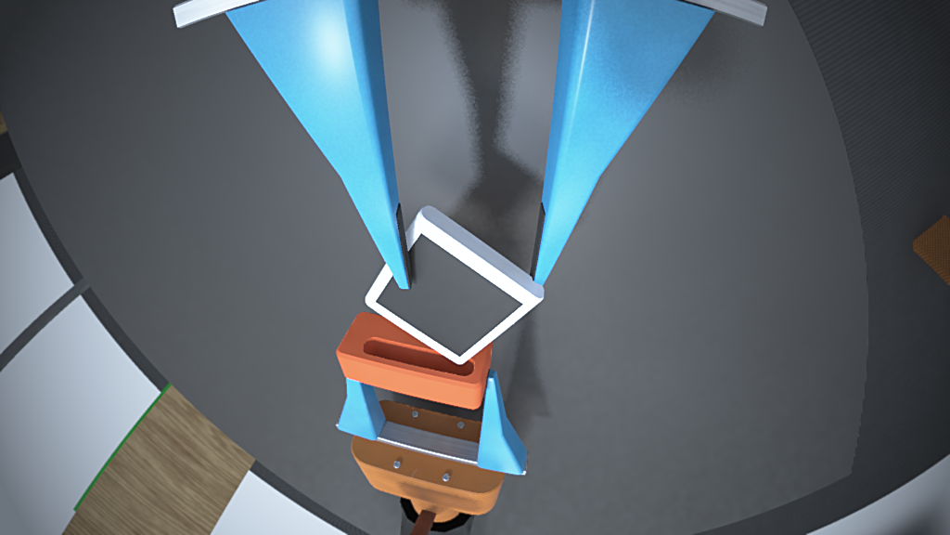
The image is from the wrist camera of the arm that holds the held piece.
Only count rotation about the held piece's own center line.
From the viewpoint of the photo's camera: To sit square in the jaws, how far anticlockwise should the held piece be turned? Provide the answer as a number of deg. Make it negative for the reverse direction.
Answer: +19
